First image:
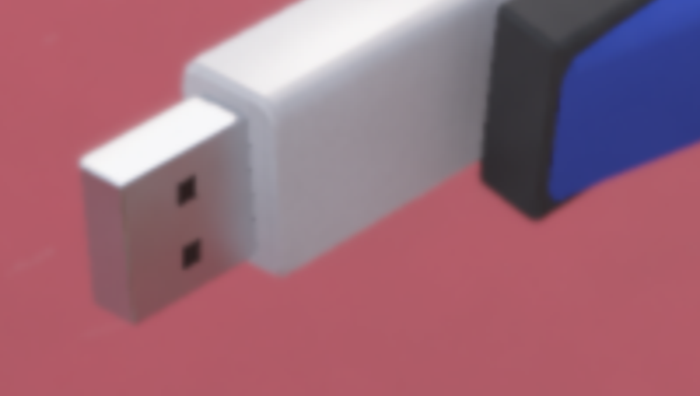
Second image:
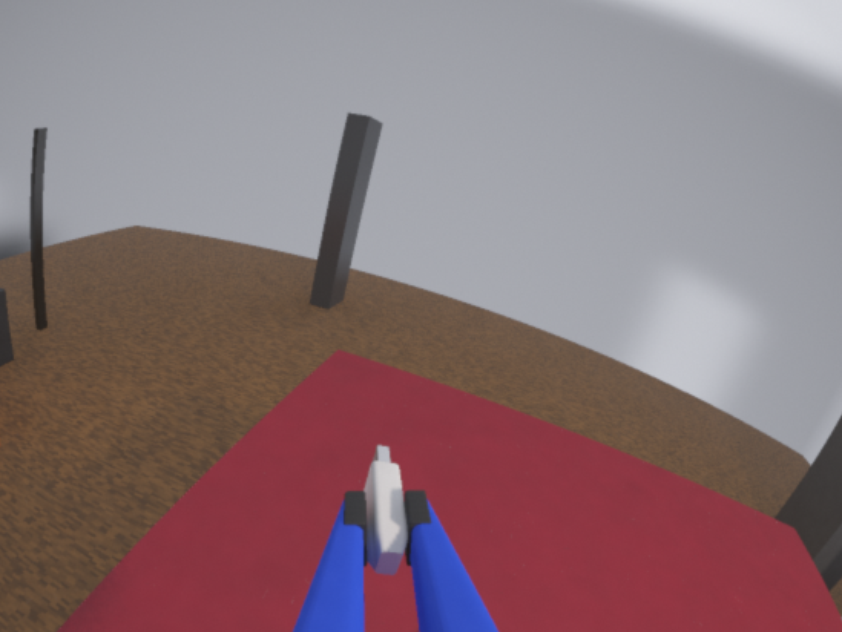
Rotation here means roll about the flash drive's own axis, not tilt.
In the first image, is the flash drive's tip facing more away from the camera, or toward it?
Toward
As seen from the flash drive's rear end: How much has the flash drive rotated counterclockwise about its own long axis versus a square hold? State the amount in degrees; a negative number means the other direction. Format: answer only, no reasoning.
-12
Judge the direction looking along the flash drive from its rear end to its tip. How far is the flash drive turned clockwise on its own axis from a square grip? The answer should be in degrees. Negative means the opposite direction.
12
